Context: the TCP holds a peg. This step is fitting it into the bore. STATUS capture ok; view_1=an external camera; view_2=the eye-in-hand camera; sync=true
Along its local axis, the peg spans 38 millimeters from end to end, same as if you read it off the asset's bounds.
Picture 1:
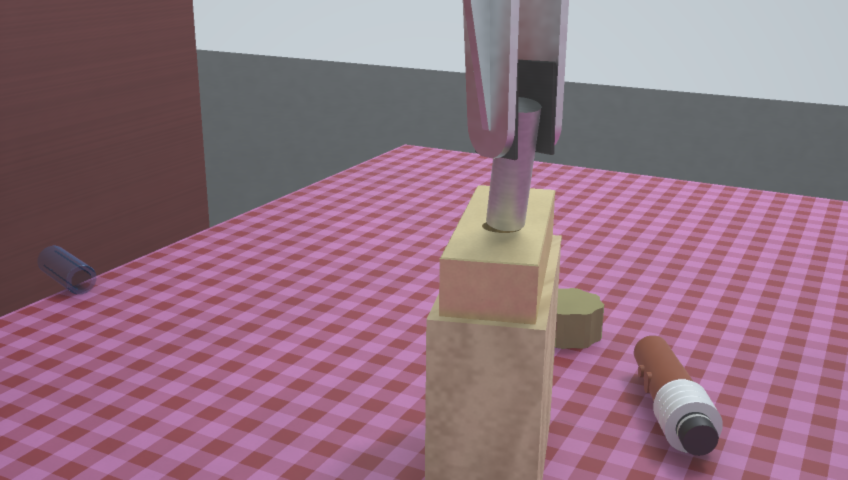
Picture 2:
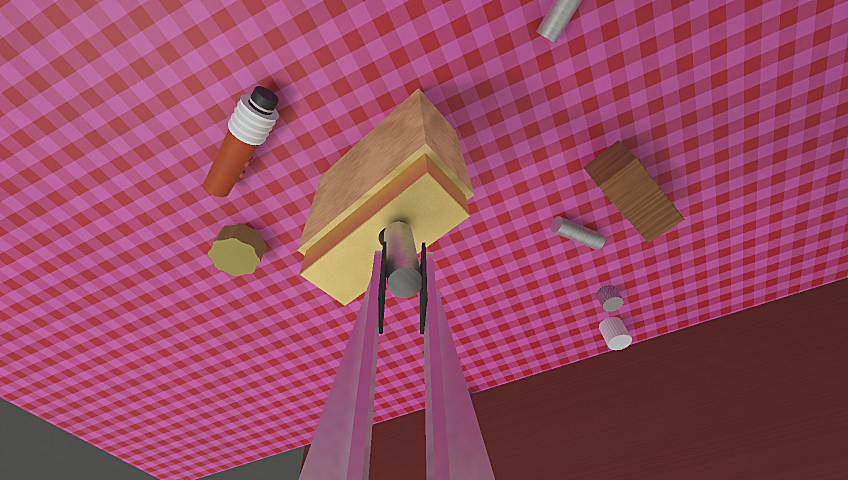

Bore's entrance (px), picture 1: [502, 226]
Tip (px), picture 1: [505, 221]
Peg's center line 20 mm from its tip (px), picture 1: [512, 162]
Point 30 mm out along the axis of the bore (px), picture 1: [505, 132]
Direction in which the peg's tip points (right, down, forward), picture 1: [-0.07, 0.86, 0.50]
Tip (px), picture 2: [398, 234]
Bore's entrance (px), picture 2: [393, 238]
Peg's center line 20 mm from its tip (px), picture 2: [401, 257]
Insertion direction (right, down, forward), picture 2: [-0.05, -0.59, 0.81]
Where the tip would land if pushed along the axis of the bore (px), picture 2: [398, 230]
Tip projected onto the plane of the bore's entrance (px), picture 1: [505, 231]
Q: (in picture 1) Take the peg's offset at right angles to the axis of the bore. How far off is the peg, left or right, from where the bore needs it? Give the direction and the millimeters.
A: 1.0 mm right
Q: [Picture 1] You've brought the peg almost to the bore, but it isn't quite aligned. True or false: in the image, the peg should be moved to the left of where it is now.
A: True
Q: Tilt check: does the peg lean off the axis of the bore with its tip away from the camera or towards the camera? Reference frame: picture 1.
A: Away
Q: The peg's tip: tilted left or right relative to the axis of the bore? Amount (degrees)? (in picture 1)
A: 4° left
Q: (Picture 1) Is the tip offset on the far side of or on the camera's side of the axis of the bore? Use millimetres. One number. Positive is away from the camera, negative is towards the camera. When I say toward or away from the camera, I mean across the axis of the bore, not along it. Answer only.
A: -4.5
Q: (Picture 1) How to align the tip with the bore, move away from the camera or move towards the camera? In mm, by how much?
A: 4.5 mm away
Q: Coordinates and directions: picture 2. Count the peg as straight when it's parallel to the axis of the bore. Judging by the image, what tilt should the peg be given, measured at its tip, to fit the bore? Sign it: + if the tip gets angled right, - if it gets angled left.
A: 3°
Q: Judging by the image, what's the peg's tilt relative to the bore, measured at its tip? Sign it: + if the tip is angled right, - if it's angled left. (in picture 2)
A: -3°
